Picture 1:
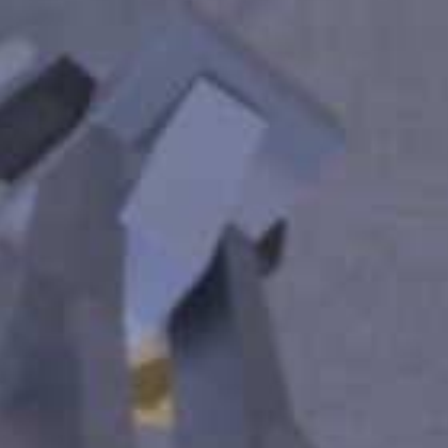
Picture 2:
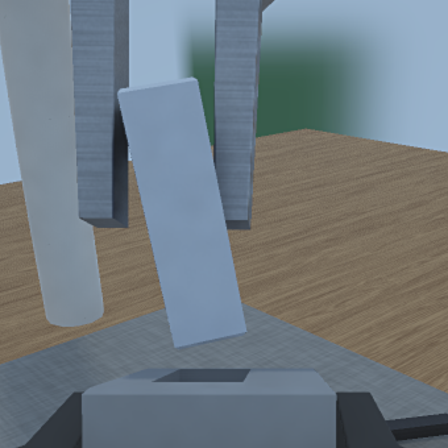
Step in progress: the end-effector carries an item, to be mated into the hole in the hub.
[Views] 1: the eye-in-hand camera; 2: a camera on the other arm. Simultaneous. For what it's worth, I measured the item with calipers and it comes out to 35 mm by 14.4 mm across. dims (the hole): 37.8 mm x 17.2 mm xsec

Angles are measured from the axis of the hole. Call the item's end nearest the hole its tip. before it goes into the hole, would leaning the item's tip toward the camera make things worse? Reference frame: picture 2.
no
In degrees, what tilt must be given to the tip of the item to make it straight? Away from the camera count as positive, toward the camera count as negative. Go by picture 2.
-12°
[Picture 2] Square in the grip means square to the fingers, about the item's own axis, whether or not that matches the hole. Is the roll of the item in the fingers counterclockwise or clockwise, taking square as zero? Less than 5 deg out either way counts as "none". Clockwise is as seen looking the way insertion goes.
Counterclockwise
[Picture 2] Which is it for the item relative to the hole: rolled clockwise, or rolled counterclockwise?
Counterclockwise
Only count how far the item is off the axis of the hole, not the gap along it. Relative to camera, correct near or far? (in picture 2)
Near
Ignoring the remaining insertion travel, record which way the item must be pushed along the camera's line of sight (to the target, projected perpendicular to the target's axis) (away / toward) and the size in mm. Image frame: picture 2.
Toward, 4.7 mm
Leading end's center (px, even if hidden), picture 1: [186, 165]
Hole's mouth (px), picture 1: [173, 161]
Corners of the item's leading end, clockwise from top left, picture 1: [202, 80], [263, 120], [170, 243], [113, 206]
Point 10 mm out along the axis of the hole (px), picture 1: [175, 185]
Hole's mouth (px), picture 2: [207, 374]
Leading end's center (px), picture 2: [203, 326]
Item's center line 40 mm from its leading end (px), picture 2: [163, 139]
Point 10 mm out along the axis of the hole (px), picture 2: [207, 327]
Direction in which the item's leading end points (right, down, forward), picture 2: [0.18, 0.95, 0.26]
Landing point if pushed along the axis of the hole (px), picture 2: [203, 373]
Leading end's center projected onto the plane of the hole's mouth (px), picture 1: [184, 141]
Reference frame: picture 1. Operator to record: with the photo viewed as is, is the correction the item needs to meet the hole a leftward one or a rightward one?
Leftward
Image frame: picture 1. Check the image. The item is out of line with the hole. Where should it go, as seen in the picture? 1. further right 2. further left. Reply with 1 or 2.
2
